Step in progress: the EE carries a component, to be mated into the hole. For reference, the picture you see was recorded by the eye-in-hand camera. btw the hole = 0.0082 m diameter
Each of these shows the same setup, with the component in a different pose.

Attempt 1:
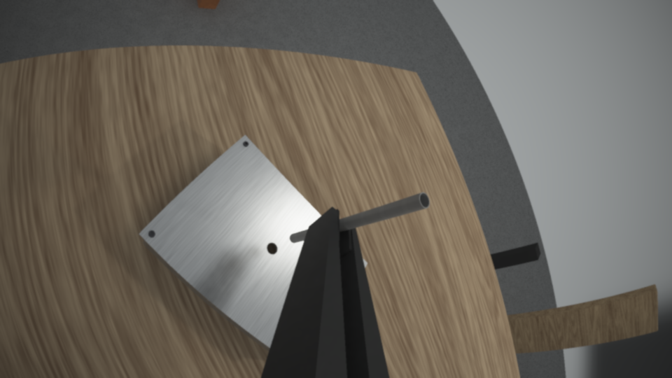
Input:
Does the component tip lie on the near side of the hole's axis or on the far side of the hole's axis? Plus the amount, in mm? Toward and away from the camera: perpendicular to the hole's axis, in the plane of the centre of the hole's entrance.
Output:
Far side, 1.9 mm
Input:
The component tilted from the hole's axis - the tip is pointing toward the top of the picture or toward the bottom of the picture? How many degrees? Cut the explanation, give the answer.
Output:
Up, 2 degrees
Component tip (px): (293, 238)

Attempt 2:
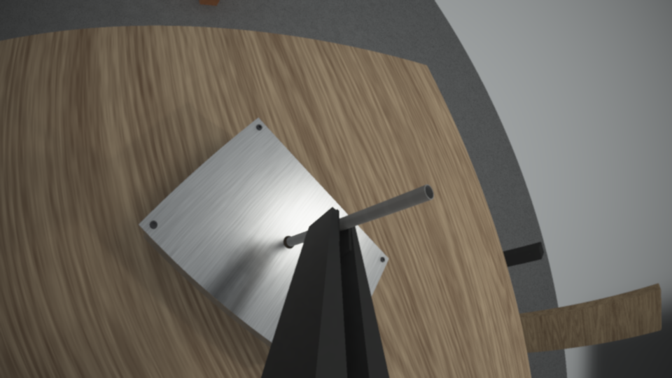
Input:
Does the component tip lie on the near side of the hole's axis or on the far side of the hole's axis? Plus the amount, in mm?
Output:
0.0 mm
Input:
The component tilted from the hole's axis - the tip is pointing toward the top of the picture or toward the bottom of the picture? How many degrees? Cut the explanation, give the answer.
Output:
0 degrees
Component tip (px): (290, 241)

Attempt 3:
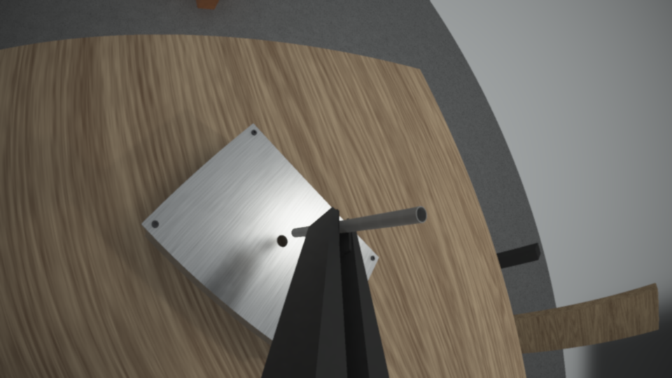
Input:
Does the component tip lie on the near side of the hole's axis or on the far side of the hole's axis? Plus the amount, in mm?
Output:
Far side, 2.6 mm
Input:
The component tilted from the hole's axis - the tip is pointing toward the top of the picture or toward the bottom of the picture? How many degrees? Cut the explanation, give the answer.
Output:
Up, 6 degrees
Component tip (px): (295, 232)

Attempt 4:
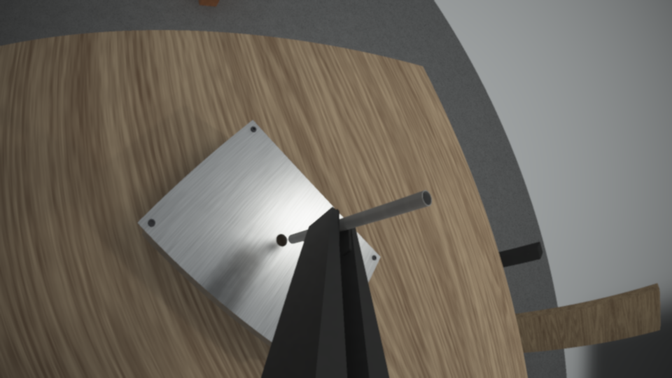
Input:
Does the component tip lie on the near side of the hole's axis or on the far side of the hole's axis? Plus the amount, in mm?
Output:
Far side, 1.4 mm
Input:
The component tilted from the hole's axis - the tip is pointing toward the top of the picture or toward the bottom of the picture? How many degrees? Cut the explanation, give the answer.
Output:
Up, 2 degrees
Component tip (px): (292, 239)

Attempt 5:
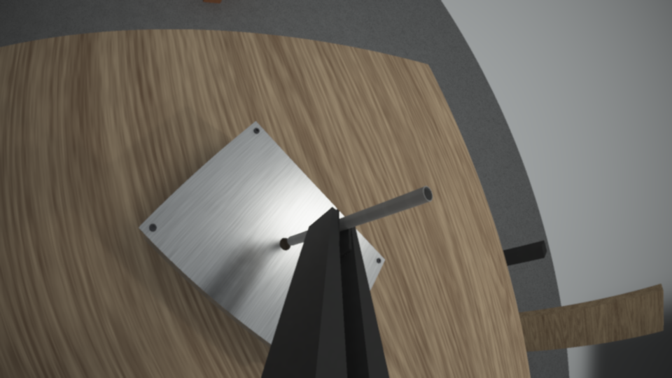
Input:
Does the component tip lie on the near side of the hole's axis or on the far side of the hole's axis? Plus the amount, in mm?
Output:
Far side, 0.8 mm
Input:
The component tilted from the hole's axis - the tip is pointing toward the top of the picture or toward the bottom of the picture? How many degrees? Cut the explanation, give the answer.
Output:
0 degrees
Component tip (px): (291, 240)

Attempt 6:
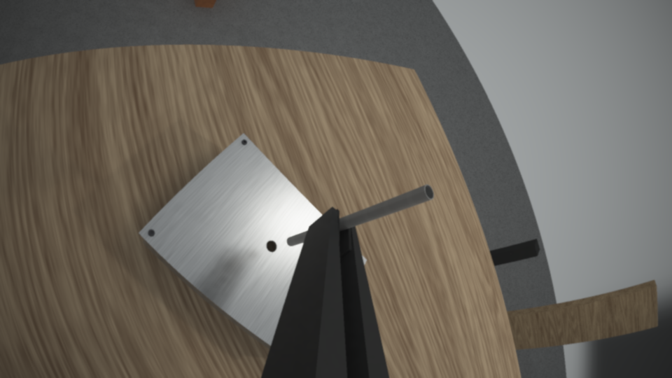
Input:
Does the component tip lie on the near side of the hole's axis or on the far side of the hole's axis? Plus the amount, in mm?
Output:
Near side, 1.4 mm
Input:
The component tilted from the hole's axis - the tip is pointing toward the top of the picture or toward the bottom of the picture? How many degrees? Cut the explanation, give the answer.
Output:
0 degrees
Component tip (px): (290, 241)
